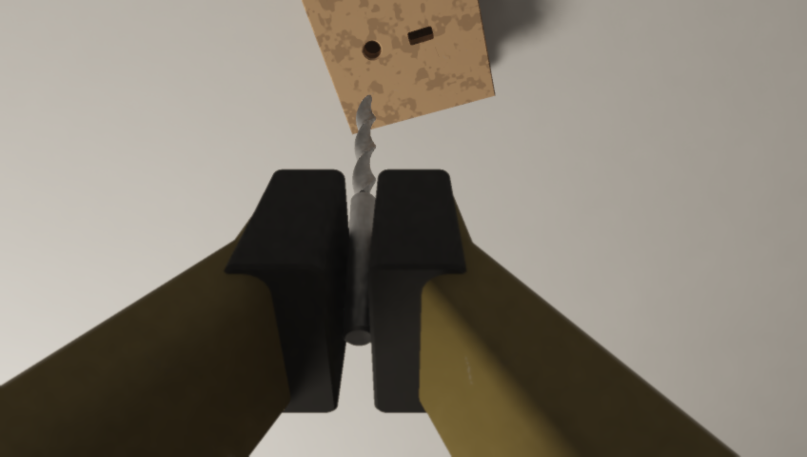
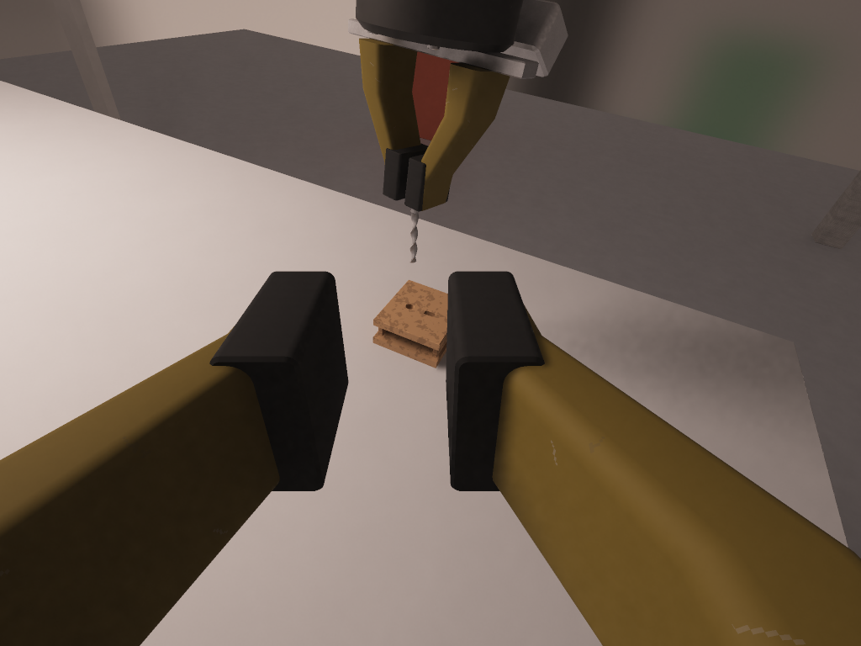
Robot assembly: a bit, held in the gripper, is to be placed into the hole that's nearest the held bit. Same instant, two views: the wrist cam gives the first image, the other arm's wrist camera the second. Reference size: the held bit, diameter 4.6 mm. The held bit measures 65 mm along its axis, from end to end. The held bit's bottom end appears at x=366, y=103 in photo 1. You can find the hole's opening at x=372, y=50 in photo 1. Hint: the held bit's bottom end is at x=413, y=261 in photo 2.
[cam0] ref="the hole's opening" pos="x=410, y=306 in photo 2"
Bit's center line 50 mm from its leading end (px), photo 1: x=361, y=256
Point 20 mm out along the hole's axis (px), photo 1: x=369, y=73
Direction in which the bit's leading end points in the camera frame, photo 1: [-0.04, -0.67, 0.74]
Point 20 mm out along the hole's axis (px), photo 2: x=412, y=282
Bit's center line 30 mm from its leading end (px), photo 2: x=414, y=221
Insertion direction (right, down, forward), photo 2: [-0.10, 0.75, 0.66]
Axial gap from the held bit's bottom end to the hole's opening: 37.1 mm
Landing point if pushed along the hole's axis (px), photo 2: x=408, y=307
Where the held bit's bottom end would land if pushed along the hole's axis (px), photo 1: x=372, y=54

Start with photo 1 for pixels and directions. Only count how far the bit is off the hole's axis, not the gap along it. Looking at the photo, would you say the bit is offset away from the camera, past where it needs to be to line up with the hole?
Yes

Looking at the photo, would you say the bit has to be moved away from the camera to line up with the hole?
No

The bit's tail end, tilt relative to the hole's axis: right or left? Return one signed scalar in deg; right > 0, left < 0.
2.3

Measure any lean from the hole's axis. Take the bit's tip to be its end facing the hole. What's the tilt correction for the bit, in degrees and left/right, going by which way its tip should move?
2.3° right

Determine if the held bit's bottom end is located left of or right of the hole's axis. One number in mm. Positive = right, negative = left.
0.2

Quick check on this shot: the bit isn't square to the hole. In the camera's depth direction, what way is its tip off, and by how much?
Toward the camera, 5.6°

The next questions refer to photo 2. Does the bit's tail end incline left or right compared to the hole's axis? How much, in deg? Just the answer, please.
Left, 2.6°

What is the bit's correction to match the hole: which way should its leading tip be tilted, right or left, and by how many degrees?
Left, 2.6 degrees
